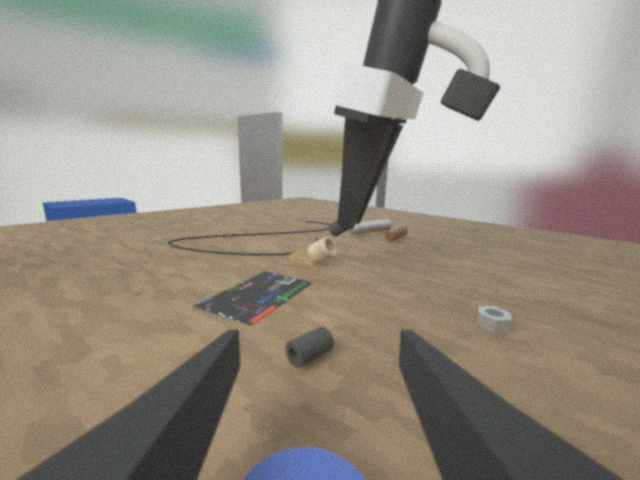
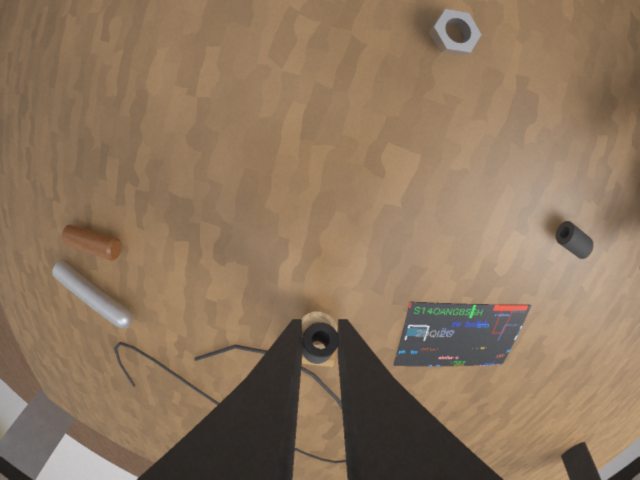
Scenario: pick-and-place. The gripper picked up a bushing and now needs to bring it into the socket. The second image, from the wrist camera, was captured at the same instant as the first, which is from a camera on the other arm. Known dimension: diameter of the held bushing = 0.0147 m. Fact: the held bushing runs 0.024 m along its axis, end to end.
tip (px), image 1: (333, 230)
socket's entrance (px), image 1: (330, 246)
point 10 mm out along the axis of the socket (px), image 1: (338, 242)
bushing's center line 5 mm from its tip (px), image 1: (336, 228)
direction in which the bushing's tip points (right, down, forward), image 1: [-0.70, 0.41, 0.59]
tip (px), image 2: (317, 348)
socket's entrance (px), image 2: (317, 329)
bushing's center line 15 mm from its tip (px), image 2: (319, 343)
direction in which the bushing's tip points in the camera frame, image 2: [-0.07, 0.50, 0.86]
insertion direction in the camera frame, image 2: [0.00, 0.56, 0.83]
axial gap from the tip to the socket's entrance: 11.9 mm
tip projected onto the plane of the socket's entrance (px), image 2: (317, 354)
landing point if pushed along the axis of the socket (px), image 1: (324, 235)
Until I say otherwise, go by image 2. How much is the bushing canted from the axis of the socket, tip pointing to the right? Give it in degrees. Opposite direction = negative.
-4
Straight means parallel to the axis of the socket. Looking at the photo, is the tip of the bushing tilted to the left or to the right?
To the left.
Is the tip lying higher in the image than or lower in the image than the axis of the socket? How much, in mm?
13.3 mm lower
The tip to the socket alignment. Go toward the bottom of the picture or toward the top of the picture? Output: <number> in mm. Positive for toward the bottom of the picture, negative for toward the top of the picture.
-13.3
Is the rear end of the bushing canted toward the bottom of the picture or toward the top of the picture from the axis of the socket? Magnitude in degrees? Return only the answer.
4° down
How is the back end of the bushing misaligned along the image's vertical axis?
Tilted down
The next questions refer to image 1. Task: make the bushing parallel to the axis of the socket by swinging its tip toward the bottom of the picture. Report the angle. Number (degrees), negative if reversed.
-3
